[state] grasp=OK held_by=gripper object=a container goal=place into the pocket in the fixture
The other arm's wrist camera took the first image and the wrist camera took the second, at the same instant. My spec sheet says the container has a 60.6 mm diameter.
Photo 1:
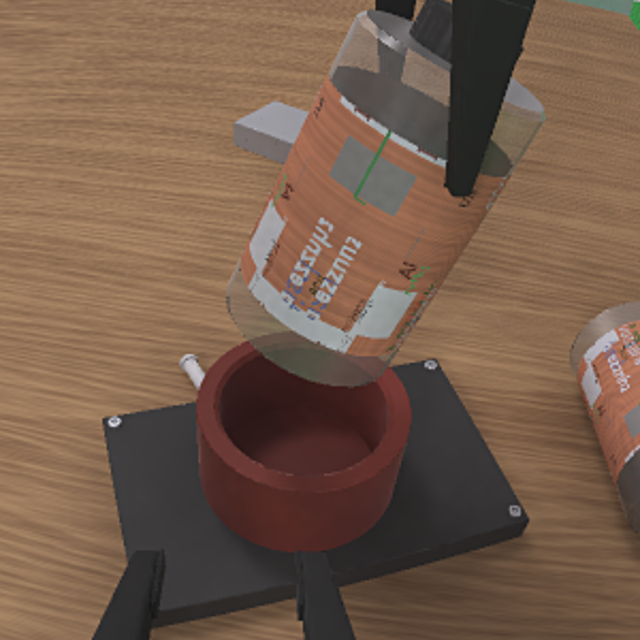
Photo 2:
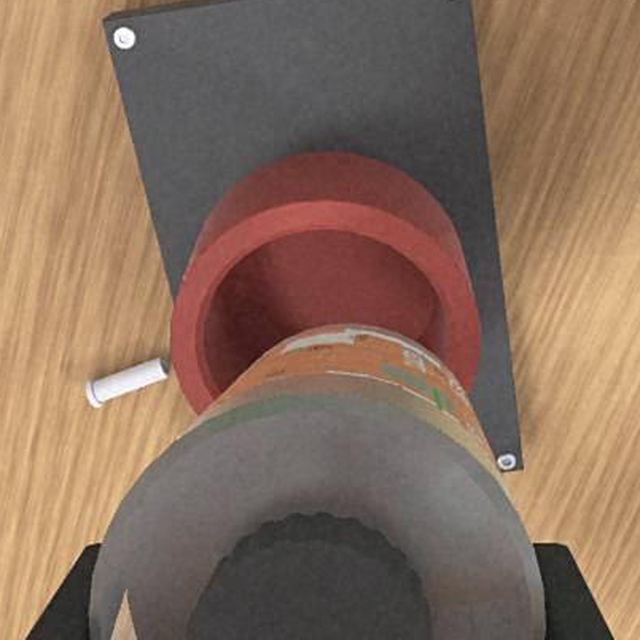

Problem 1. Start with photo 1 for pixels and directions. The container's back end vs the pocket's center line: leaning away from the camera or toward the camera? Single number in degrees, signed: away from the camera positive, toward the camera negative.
7
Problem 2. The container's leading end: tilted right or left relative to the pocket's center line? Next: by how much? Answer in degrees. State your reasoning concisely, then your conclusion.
Leading end at [306, 326]
50 mm back along its center line: [374, 205]
If it were straight, that would be at [318, 201]
The difference has a component of 57.0 px right
At about 3.32 px/mm, that's 57.0 / 3.32 = 17.2 mm
Its back end leans asin(17.2 / 50) = 20° that way, so its leading end points left
Final answer: Left, 20 deg
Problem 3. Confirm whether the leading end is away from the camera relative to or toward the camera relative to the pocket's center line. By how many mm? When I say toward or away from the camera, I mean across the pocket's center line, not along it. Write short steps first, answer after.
Photo 1: leading end at [306, 326], pocket at [304, 403]
Photo 2: leading end at [349, 453], pocket at [326, 346]
Let g be the gap along the axis, d the offset away from photo 1's camera, and s the offset to the right in photo 1
s ≈ -2.0 mm
In photo 1 it looks 26.0 mm out along the axis: 0.68 g + 0.74 d = 26.0
In photo 2 it looks 6.6 mm across the axis (right is positive): -0.99 d + 0.16 s = 6.6
Solving: g = 45.8 mm, d = -7.0 mm
Final answer: Toward, 7.0 mm
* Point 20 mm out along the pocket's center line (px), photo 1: [308, 367]
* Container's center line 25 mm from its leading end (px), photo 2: [343, 480]
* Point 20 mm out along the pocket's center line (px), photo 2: [324, 383]
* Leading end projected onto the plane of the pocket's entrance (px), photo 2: [349, 357]
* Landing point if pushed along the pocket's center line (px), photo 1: [298, 416]
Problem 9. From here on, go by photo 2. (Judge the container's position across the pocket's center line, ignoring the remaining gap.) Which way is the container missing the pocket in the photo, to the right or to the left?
It's missing it to the right.
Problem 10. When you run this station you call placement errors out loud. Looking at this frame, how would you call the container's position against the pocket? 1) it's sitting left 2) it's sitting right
2
